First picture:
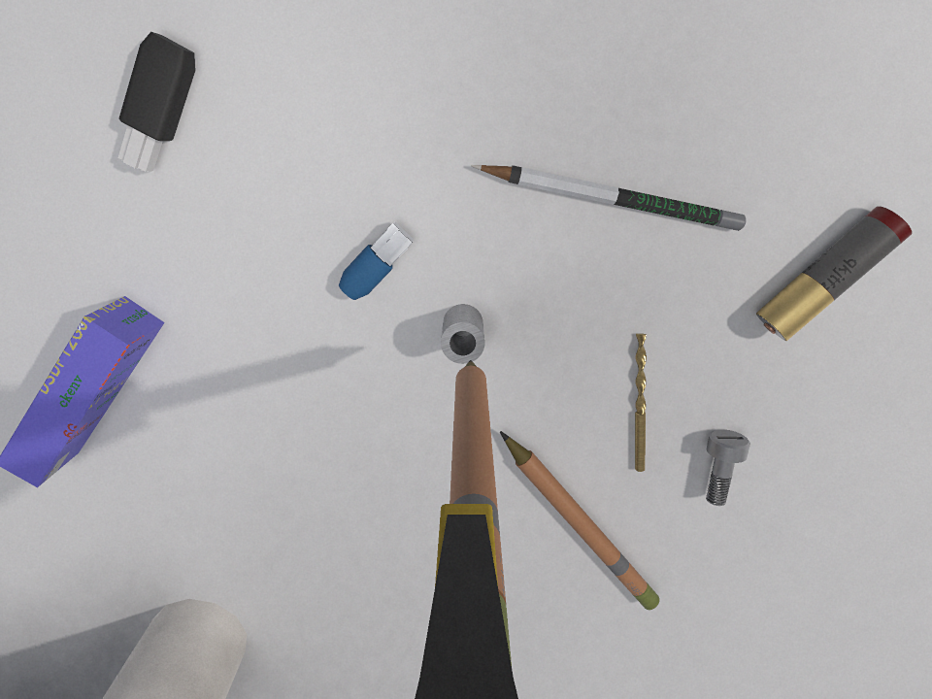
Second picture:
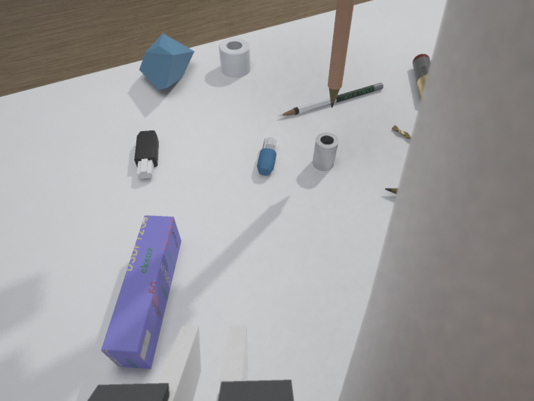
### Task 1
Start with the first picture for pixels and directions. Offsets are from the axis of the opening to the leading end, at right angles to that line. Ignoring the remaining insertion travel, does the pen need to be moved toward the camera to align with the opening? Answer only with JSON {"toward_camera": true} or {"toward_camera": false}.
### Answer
{"toward_camera": false}
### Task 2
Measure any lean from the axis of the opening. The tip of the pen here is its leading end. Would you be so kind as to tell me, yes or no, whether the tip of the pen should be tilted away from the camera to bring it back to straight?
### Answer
No
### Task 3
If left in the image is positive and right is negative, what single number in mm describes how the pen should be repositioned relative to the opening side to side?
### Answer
+3.1 mm
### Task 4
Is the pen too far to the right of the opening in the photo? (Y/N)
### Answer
Y
